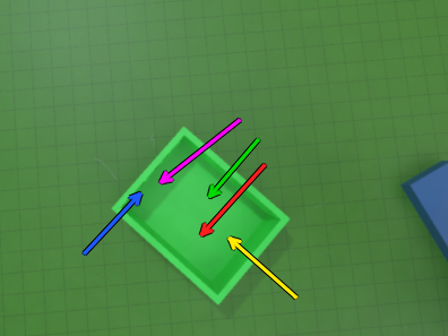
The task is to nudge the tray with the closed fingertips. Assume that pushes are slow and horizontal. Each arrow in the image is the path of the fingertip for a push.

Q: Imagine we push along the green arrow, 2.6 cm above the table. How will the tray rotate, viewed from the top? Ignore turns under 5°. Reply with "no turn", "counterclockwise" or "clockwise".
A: no turn
